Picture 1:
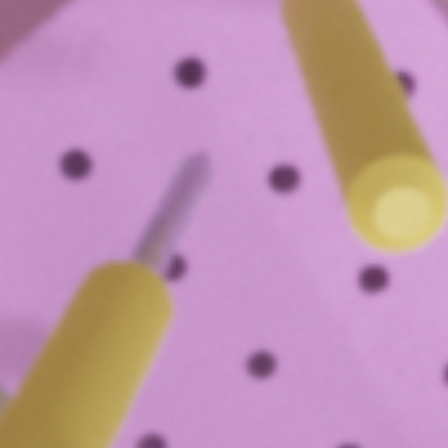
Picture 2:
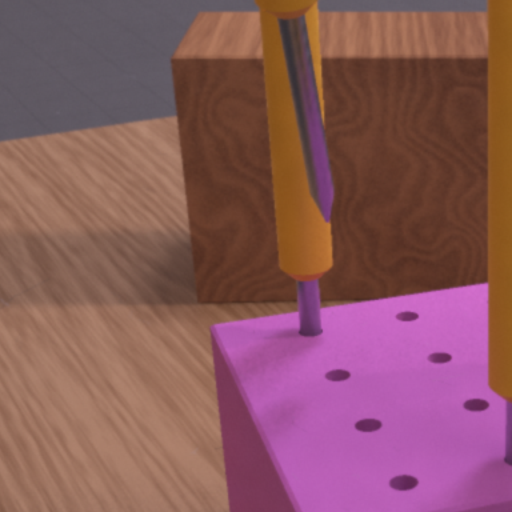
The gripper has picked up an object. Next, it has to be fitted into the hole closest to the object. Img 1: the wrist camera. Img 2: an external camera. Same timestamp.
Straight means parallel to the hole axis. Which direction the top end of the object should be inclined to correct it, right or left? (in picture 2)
It should be inclined to the right.
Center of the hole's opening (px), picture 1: (190, 73)
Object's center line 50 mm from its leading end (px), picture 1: (85, 379)
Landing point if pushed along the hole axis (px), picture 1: (190, 71)

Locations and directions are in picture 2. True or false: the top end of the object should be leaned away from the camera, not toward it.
True

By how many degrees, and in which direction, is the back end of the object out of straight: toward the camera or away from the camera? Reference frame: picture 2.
14°, toward the camera
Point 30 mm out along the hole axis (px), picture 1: (207, 168)
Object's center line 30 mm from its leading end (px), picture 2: (295, 38)
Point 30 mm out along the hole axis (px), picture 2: (327, 196)
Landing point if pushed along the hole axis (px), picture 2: (336, 375)
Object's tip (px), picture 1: (205, 152)
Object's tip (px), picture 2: (327, 221)
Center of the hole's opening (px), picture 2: (337, 375)
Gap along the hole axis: 26.0 mm
